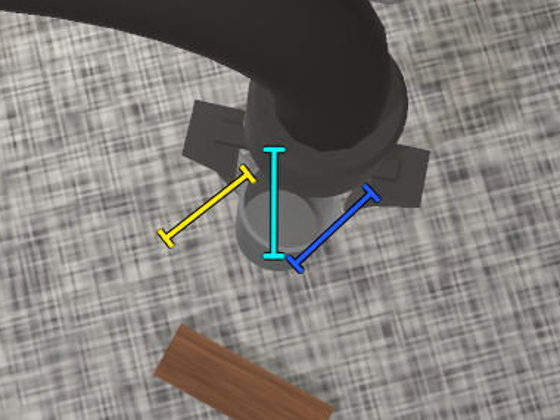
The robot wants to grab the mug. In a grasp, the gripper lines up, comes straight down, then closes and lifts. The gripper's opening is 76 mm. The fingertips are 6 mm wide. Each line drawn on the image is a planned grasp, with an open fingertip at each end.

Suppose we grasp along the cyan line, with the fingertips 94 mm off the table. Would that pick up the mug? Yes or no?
Yes
